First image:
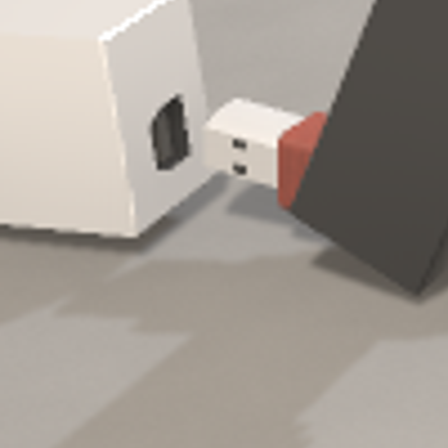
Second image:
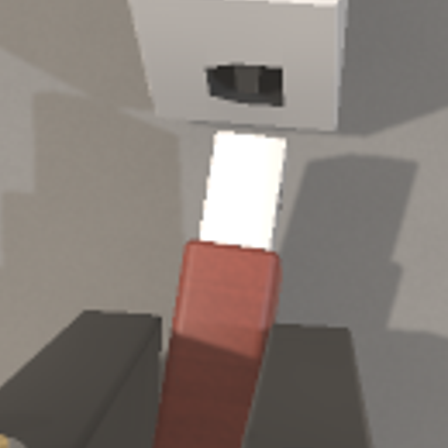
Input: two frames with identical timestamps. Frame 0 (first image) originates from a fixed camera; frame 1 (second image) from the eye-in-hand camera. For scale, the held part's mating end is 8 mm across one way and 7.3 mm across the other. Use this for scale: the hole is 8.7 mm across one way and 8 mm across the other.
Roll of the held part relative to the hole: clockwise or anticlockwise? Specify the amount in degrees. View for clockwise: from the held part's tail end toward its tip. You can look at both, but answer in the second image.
Clockwise, 1 degree
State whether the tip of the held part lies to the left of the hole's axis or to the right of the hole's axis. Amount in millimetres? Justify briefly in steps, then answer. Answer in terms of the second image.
Tip at (253, 143), hole at (245, 84)
Gap along the axis ≈ 6.6 mm
Pushed straight in, it lands at (259, 86)
Its miss has a component of 14.2 px to the right
Scale that way ≈ 9.49 px/mm
Offset = 14.2 / 9.49 = 1.5 mm
So: Right, 1.5 mm
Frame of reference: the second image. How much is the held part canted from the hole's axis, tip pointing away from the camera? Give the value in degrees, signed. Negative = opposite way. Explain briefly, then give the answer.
If it were straight, the held part would be seen about 65° from end-on
It's seen about 75° from end-on
Its tail end leans 75 - 65 = 10° further from the camera, so its tip points nearer to the camera
So: -10
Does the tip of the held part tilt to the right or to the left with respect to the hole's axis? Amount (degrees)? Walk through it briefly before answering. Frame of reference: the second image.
Tip at (253, 143)
30 mm back along its center line: (209, 425)
If it were straight, that would be at (224, 418)
The difference has a component of 14.6 px to the left
At about 9.94 px/mm, that's 14.6 / 9.94 = 1.5 mm
Its tail end leans asin(1.5 / 30) = 3° that way, so its tip points to the right
So: Right, 3 degrees
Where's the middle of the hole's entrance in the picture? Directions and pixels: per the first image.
(169, 135)
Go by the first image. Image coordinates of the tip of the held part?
(219, 135)
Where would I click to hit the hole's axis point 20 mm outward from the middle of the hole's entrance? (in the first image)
(302, 146)
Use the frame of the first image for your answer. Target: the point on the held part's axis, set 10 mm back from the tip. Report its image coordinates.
(283, 154)
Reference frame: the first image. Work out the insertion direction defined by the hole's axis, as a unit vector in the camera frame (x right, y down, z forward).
[-0.87, -0.06, 0.49]
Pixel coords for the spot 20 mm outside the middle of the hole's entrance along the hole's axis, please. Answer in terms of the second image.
(226, 261)
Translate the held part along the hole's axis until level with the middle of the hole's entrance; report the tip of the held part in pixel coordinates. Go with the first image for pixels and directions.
(175, 132)
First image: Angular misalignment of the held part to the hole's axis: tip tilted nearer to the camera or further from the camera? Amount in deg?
Nearer, 1 degree
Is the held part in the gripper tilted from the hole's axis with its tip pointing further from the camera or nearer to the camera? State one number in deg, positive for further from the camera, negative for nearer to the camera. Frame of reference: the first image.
-1
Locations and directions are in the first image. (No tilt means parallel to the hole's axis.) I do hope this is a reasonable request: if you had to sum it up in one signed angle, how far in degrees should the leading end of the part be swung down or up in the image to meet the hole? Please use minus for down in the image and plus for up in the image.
-10°
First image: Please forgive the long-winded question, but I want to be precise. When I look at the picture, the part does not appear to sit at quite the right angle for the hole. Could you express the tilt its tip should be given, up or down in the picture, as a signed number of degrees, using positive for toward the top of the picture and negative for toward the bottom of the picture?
-10°
